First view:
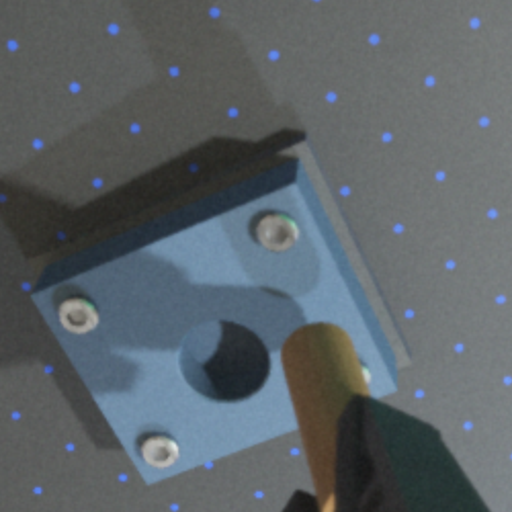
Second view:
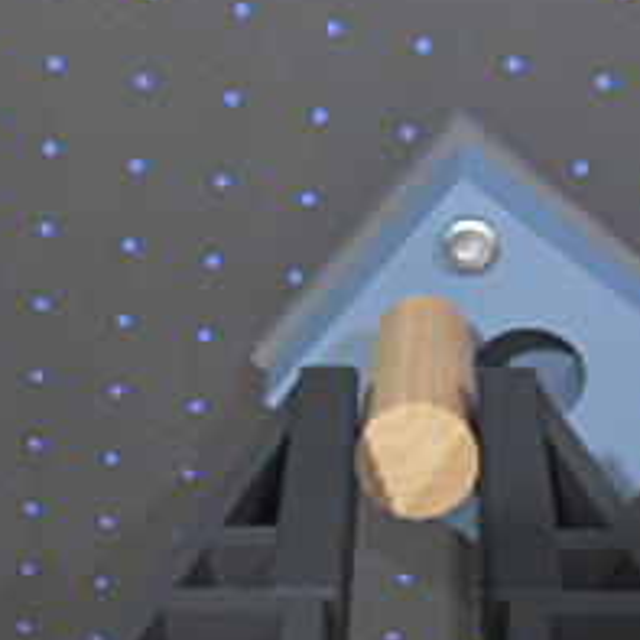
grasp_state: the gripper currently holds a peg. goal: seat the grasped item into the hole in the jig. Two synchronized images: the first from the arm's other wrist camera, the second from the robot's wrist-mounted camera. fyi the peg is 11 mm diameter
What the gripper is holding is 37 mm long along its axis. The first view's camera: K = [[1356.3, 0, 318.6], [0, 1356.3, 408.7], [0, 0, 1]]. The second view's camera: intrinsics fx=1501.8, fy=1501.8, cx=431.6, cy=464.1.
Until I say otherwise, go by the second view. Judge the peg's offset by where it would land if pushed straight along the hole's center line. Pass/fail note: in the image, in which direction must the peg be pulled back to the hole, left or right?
Right

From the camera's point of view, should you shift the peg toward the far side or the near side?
The far side

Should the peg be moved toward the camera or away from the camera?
away from the camera

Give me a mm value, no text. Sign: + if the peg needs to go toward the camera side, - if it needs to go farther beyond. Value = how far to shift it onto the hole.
-11.2

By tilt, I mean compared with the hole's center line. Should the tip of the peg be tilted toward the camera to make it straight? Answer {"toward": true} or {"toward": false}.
{"toward": true}
